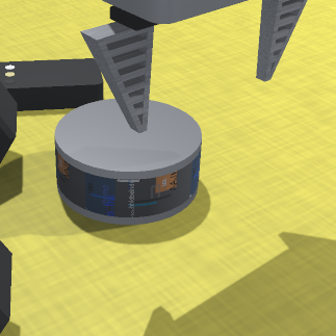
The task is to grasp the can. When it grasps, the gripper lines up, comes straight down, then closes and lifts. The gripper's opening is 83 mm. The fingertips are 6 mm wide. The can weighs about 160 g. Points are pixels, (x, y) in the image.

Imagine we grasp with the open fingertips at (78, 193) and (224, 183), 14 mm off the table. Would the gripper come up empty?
Yes
